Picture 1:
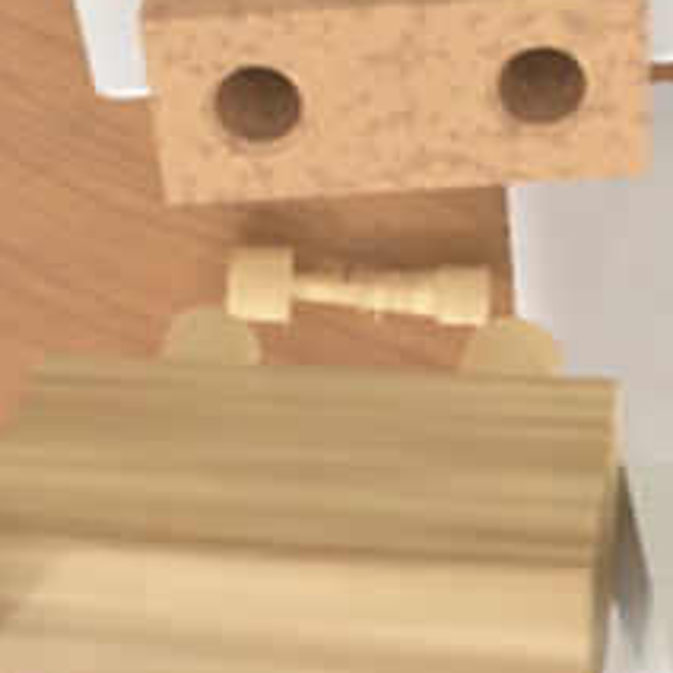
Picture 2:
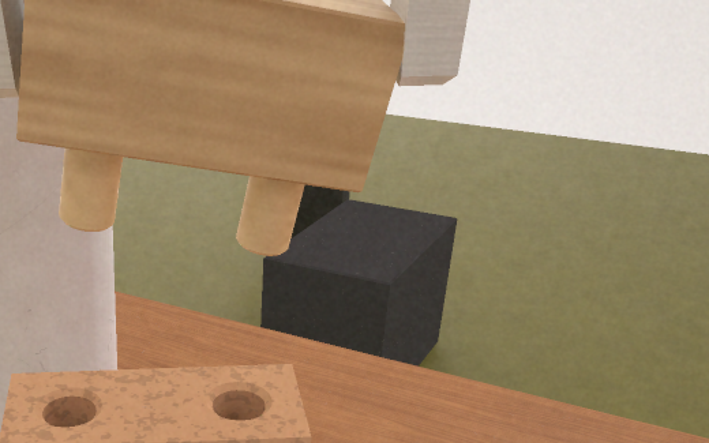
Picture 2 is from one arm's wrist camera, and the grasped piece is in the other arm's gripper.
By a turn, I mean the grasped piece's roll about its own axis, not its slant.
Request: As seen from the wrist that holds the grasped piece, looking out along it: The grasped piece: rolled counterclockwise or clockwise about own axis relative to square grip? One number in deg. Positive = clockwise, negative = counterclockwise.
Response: -6
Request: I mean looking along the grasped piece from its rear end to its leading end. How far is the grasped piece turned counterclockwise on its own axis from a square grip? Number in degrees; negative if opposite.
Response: 6
